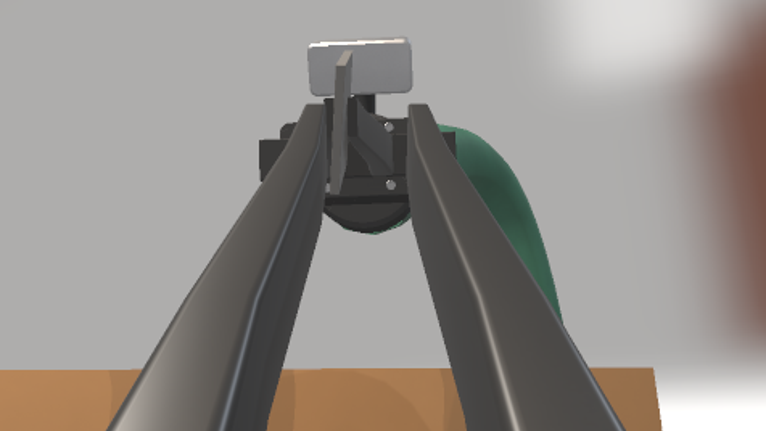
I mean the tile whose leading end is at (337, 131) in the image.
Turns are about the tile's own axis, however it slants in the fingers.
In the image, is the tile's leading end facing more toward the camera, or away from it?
Toward
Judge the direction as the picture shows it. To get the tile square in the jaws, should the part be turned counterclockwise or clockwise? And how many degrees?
Counterclockwise, 6 degrees
